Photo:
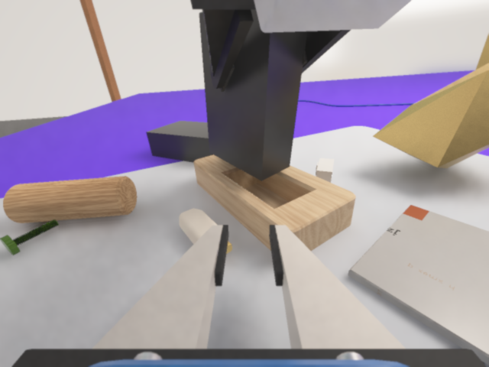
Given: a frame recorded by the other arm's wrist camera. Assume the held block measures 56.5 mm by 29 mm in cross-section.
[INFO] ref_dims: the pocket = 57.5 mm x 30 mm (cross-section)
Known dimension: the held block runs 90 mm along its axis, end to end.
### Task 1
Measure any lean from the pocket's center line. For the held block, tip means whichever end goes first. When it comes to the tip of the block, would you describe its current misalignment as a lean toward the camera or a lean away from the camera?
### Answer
Away
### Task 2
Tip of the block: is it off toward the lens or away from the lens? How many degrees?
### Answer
Away from the lens, 5°
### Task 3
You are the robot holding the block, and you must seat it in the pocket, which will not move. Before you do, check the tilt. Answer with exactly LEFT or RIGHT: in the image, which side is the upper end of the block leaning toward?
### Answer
RIGHT
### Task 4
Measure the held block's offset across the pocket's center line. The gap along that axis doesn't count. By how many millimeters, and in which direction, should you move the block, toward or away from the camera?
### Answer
21 mm toward the camera
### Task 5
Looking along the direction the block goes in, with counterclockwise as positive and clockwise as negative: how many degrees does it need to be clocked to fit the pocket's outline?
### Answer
-9°
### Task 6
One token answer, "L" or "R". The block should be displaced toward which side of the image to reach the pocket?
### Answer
R
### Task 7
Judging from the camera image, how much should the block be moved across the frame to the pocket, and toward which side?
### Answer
11 mm toward the right
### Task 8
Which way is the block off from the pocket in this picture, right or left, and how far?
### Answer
Left, 11 mm
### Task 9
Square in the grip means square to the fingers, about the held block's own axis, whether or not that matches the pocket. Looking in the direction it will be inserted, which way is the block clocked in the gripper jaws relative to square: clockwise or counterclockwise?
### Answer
Counterclockwise
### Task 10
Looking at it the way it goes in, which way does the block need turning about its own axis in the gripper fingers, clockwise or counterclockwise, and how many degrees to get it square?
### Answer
22° clockwise
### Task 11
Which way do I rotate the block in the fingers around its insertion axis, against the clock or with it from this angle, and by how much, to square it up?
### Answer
With the clock, 22°
